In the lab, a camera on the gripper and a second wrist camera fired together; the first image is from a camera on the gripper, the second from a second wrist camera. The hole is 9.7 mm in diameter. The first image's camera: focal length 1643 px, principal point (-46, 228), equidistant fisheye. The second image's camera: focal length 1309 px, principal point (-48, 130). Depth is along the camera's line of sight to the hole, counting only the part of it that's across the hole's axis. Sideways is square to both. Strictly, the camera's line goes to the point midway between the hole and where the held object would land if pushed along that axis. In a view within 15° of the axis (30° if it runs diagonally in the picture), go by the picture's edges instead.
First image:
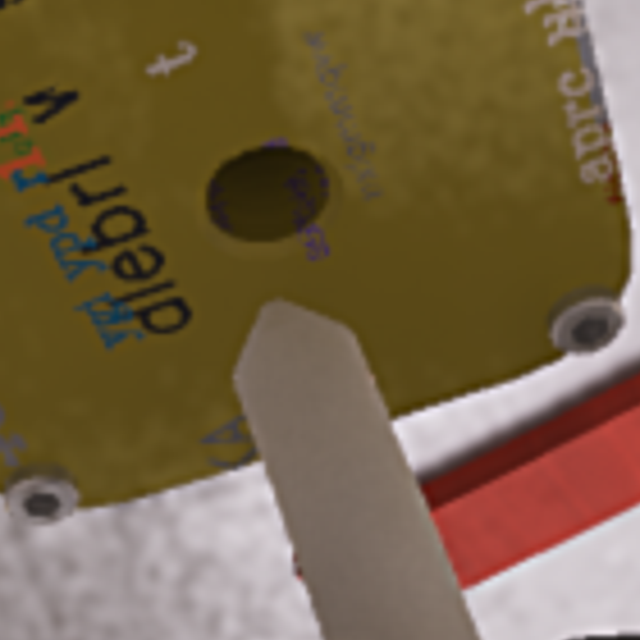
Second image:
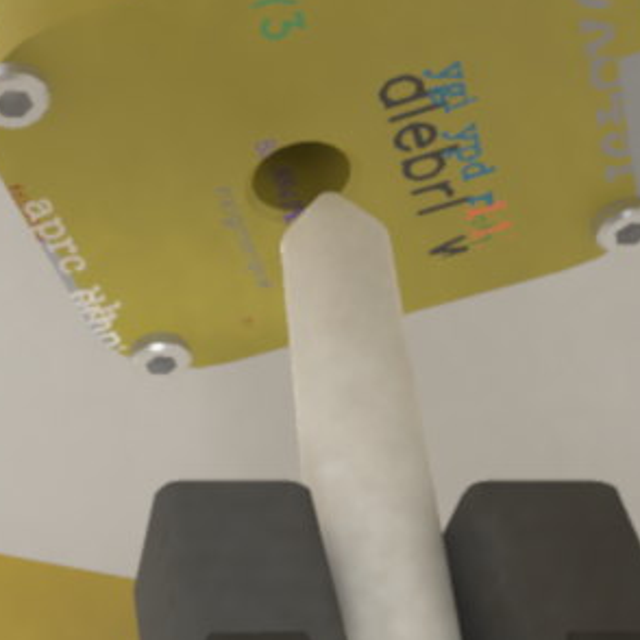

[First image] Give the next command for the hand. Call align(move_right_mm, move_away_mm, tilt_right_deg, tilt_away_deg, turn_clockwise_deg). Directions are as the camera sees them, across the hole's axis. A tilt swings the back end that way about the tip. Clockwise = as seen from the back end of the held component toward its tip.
align(1.4, -4.3, -7, -2, 0)
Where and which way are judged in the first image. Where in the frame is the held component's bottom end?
(275, 311)
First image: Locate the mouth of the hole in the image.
(269, 203)
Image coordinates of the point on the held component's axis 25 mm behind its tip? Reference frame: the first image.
(379, 580)
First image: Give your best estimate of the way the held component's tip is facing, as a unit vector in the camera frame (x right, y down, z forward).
[-0.14, -0.66, 0.74]
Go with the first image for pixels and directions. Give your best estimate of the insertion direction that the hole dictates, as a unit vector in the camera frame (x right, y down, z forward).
[-0.01, -0.66, 0.75]
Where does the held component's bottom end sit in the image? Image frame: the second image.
(329, 201)
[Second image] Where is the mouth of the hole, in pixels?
(303, 183)
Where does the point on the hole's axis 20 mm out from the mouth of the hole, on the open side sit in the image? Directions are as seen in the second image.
(351, 344)
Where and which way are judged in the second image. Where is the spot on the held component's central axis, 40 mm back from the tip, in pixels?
(383, 606)
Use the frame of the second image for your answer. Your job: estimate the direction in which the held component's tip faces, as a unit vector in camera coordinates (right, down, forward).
[0.12, -0.67, 0.74]
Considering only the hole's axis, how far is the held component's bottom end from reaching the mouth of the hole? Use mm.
7.0 mm
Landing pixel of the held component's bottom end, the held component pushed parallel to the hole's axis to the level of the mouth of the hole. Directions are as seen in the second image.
(312, 149)
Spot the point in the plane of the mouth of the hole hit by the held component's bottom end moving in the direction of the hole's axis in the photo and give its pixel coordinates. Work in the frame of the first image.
(261, 247)
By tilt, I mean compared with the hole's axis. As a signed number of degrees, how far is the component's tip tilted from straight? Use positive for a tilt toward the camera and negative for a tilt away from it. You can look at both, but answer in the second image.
-3°
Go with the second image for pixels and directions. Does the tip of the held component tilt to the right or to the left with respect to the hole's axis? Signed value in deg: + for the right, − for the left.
7
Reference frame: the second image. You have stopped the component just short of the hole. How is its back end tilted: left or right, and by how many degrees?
Left, 7°
